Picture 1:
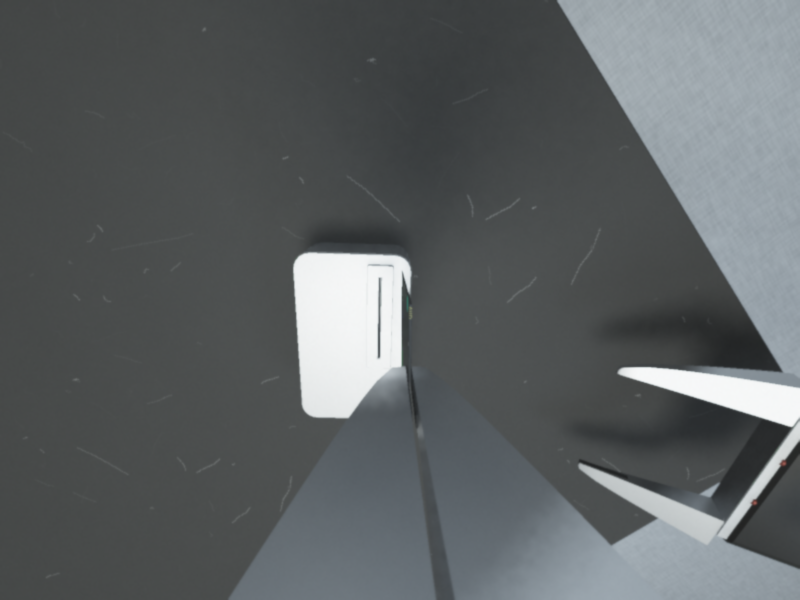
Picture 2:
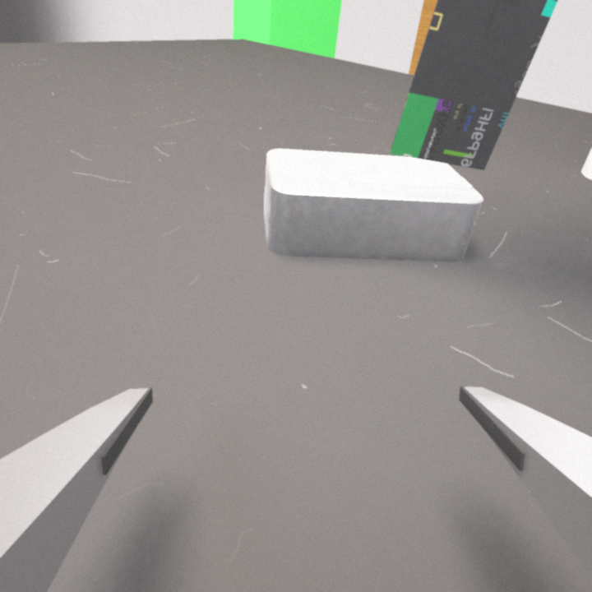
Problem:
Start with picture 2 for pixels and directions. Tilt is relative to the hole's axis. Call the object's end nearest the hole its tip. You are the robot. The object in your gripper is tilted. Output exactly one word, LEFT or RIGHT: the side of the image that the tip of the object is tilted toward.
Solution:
LEFT
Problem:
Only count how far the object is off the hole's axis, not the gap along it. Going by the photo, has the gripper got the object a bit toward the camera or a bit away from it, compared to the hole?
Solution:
A bit toward the camera, 9.3 mm.
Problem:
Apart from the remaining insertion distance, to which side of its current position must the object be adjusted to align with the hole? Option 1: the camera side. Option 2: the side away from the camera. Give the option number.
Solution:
2
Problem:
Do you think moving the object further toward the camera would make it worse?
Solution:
Yes
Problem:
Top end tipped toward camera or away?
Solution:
away
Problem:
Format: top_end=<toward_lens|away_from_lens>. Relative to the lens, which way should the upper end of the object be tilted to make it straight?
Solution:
top_end=toward_lens
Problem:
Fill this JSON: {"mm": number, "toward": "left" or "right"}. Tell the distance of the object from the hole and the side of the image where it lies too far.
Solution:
{"mm": 12.5, "toward": "right"}
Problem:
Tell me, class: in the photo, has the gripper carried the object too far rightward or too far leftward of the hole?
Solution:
It has carried it too far rightward.
